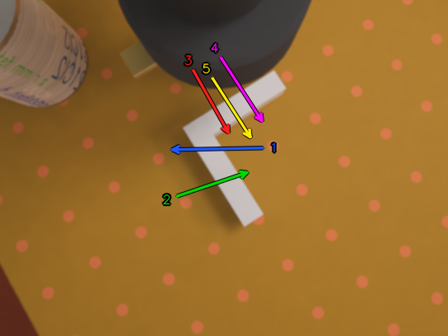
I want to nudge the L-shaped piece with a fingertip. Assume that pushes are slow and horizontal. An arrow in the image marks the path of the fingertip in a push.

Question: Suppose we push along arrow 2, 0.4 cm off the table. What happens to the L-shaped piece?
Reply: It slides, and turns counterclockwise by about 25° (seen from above).
